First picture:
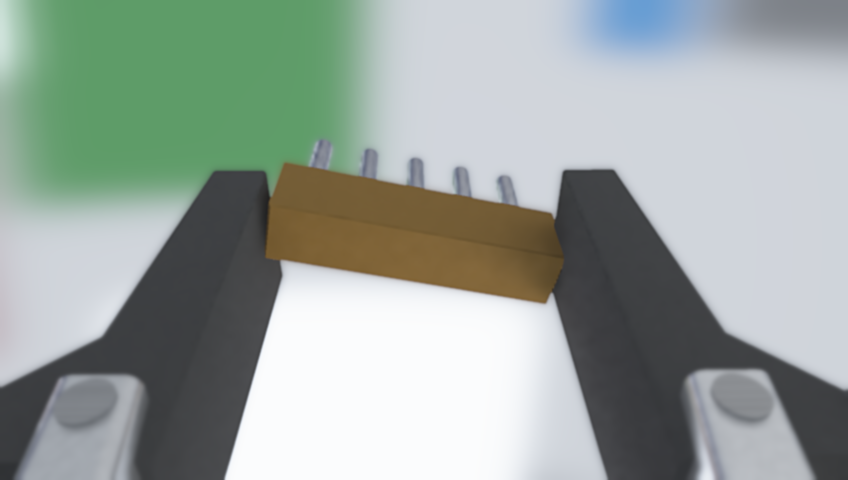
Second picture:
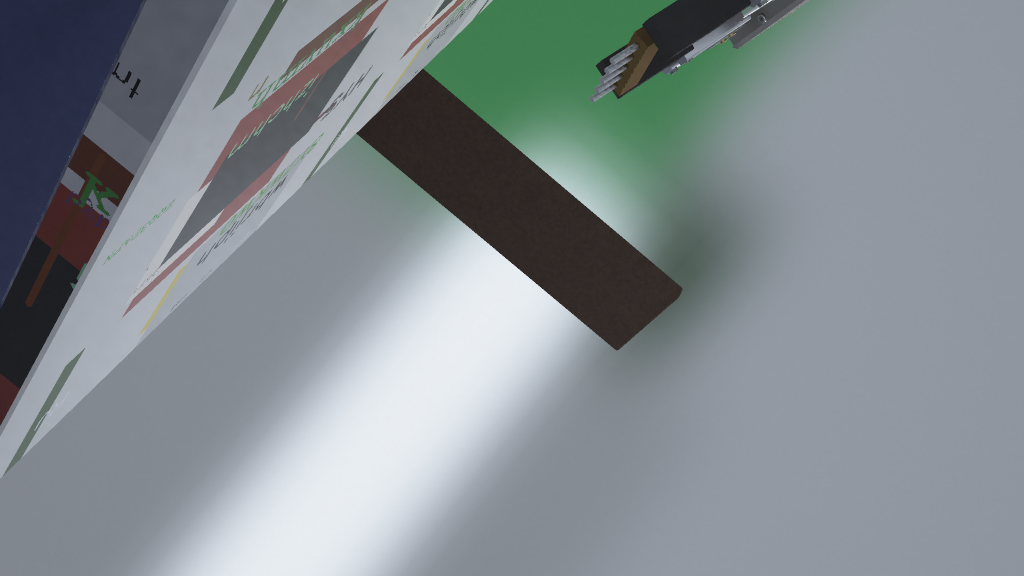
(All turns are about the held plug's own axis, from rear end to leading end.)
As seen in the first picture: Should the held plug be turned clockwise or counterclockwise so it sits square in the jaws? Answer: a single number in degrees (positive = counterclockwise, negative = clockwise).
13
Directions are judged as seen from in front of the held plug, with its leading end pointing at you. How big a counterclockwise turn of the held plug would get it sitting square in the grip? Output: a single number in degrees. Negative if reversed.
-13
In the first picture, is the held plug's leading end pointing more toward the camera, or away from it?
away
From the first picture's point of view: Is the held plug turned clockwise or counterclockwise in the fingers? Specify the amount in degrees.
13° clockwise
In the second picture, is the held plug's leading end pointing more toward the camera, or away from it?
toward
